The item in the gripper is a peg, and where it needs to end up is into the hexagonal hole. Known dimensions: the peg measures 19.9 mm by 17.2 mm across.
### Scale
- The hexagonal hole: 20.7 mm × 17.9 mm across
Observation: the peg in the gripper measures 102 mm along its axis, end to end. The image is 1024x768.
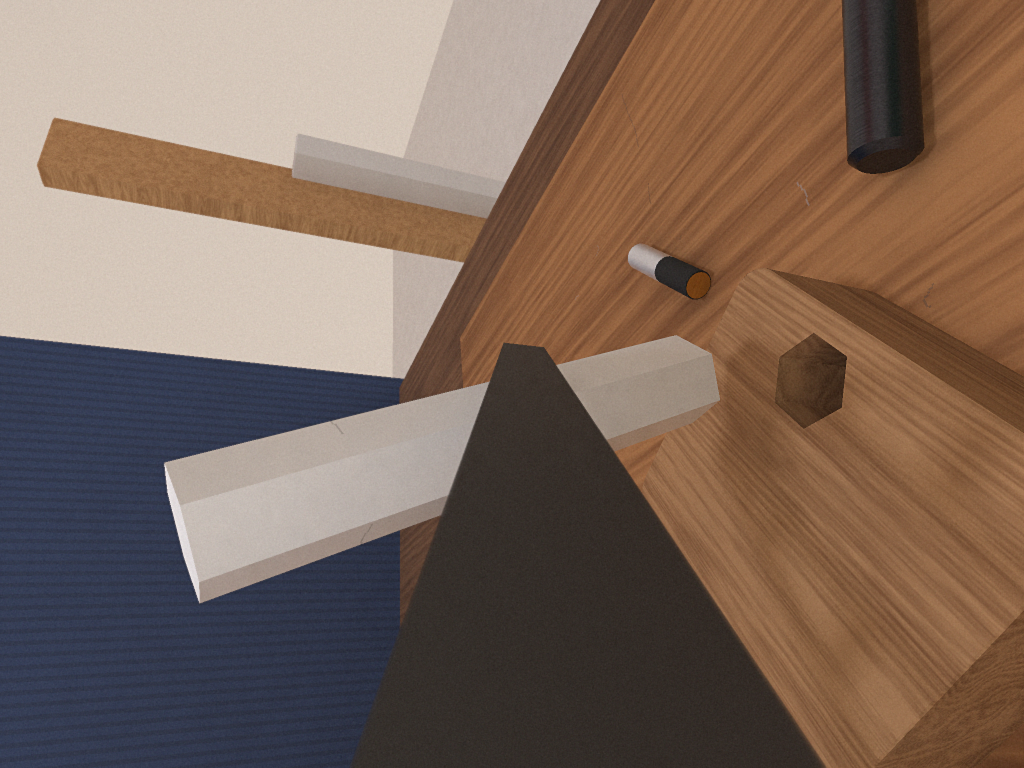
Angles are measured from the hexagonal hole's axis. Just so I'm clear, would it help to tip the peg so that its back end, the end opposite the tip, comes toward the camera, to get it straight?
No
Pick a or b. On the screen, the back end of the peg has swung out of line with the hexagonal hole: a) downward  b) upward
a
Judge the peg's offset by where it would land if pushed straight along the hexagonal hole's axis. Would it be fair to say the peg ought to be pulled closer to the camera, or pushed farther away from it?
pulled
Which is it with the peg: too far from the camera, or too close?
Too far from the camera, 14 mm.
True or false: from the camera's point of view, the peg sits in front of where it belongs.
False
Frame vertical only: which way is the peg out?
Toward the bottom
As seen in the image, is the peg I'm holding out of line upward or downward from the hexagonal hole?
downward
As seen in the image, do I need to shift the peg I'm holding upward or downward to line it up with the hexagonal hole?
upward
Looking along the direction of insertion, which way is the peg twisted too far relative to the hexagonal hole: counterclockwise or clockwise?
counterclockwise
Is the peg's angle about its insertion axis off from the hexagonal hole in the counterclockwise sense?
Yes.
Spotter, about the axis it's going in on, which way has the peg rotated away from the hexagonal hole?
Counterclockwise
